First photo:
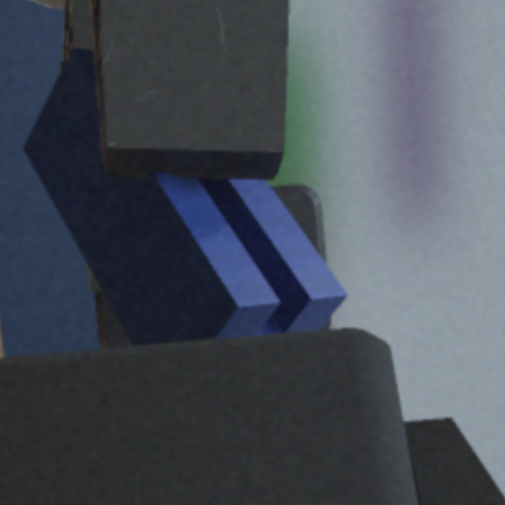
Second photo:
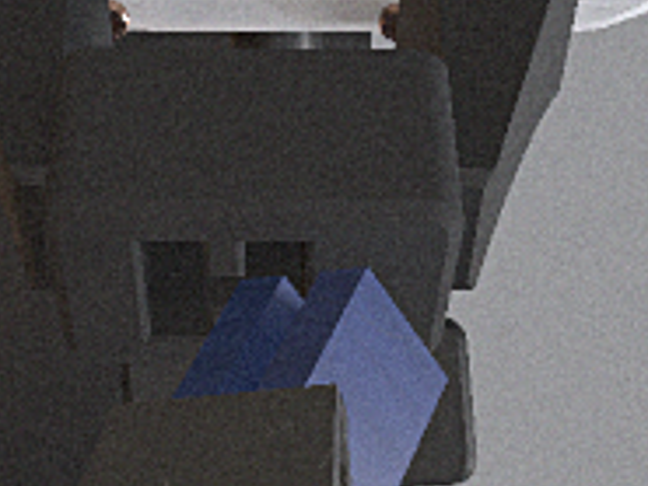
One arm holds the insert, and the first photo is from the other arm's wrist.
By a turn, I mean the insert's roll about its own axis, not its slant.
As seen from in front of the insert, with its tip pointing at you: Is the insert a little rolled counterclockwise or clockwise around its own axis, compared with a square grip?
clockwise
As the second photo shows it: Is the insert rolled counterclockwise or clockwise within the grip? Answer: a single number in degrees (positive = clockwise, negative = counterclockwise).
-25.5
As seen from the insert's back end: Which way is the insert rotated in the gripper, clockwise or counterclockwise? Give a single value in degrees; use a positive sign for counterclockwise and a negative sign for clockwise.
+25.5
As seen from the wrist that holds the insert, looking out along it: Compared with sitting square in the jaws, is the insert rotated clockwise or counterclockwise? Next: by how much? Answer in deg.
counterclockwise, 25.5°
